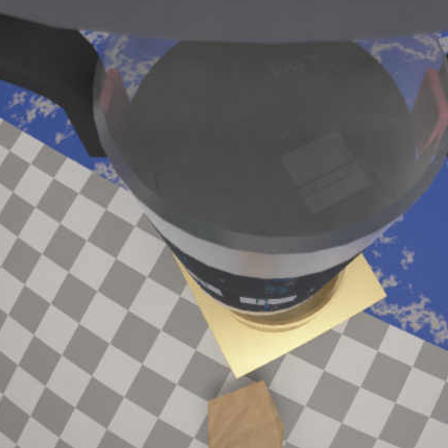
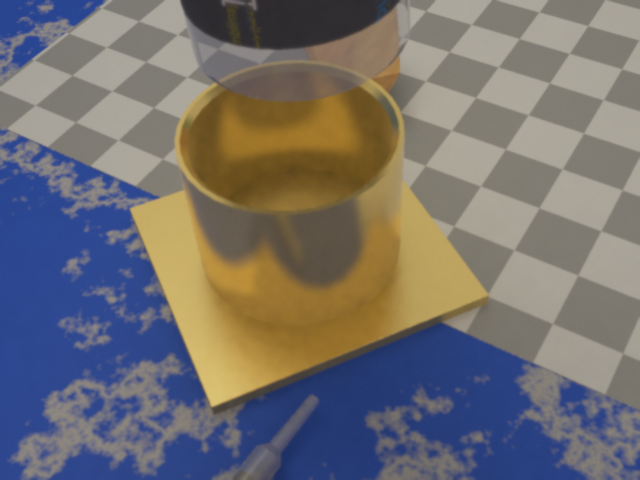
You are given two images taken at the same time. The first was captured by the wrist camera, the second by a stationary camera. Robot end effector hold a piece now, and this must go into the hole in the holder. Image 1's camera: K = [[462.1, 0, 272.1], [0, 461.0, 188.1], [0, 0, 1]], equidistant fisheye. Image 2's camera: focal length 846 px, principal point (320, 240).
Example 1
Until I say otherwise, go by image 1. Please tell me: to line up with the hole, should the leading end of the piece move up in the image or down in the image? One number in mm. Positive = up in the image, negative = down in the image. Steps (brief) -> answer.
Leading end at (260, 238), hole at (274, 252)
Gap along the axis ≈ 34.7 mm
Pushed straight in, it lands at (262, 256)
Its miss has a component of 3.4 px down in the image
Scale that way ≈ 2.03 px/mm
Offset = 3.4 / 2.03 = 1.7 mm
Answer: 1.7
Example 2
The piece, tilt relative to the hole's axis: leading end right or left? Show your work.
Leading end at (260, 238)
50 mm back along its center line: (264, 199)
If it were straight, that would be at (255, 199)
The difference has a component of 8.2 px right
At about 3.3 px/mm, that's 8.2 / 3.3 = 2.5 mm
Its back end leans asin(2.5 / 50) = 3° that way, so its leading end points left
Answer: Left
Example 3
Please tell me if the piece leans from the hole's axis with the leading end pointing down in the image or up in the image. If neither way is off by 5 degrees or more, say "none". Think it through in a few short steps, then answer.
Leading end at (260, 238)
50 mm back along its center line: (264, 199)
If it were straight, that would be at (255, 199)
The difference has a component of 0.1 px down in the image
At about 3.13 px/mm, that's 0.1 / 3.13 = 0.0 mm
Its back end leans asin(0.0 / 50) = 0° that way
Answer: none
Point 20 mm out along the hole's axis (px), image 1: (274, 243)
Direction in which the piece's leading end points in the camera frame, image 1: [-0.05, 0.34, 0.94]
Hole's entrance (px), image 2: (289, 130)
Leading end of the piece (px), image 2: (301, 36)
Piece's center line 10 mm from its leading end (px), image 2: (297, 6)
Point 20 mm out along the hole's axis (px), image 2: (284, 80)
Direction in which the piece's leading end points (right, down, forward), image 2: [0.10, 0.66, 0.75]
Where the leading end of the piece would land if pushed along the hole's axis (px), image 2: (308, 127)
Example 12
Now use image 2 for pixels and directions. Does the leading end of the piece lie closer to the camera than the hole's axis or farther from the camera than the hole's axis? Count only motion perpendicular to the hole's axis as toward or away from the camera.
Farther
